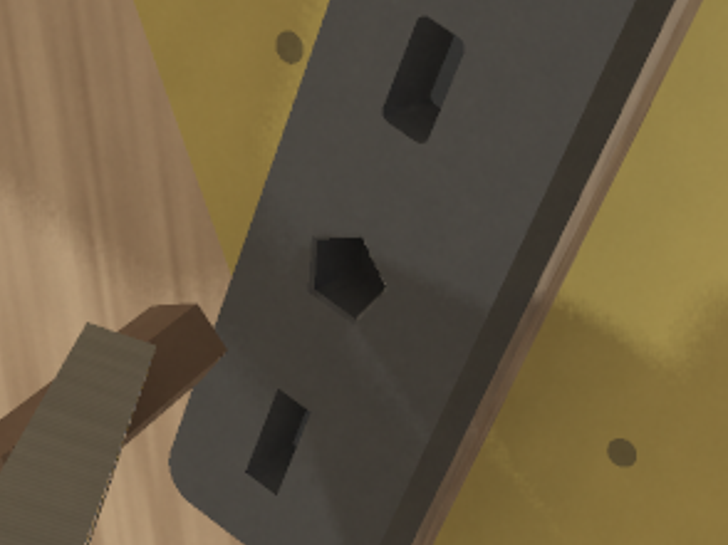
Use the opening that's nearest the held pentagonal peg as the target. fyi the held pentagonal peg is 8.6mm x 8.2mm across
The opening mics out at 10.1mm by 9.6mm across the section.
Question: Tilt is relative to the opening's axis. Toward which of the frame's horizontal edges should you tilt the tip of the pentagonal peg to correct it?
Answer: Toward the bottom edge
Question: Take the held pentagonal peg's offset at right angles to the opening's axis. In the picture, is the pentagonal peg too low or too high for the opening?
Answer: It's too high in the picture.
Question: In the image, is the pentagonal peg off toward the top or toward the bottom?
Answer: Top
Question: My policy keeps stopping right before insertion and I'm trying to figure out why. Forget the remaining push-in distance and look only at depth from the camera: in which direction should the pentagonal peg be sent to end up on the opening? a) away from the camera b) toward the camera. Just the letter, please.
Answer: a
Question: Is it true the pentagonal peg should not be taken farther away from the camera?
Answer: No
